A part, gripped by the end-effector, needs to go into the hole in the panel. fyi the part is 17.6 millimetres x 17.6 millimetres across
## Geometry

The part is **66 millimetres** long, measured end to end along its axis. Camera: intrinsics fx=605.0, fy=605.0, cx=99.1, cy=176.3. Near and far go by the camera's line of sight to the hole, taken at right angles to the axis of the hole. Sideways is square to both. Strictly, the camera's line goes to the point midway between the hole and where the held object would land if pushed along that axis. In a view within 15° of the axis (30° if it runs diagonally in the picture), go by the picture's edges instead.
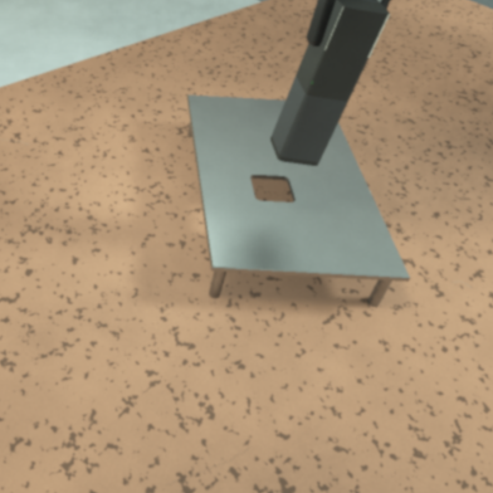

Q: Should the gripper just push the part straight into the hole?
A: Not yet. Tilt the part's tail end 5° left and 5° towards the camera, pivoting on its tip. Shift the part 3.9 mm left and 10.9 mm away from the camera. Then guide it straight in.
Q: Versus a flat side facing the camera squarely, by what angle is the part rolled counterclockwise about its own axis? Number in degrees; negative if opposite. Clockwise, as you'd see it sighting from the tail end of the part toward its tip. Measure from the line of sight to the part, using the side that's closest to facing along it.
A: 26
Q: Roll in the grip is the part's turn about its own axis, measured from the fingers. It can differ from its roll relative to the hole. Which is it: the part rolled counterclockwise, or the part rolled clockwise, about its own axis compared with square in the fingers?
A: Clockwise
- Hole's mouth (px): [272, 188]
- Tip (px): [293, 151]
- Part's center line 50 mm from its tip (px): [341, 42]
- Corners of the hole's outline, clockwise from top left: [249, 174], [288, 176], [296, 202], [255, 200]
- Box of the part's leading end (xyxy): [269, 137, 319, 166]
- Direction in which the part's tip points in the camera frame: [-0.16, 0.78, 0.60]
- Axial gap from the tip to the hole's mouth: 30.9 mm
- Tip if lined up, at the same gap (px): [288, 135]
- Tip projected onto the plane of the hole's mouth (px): [276, 205]
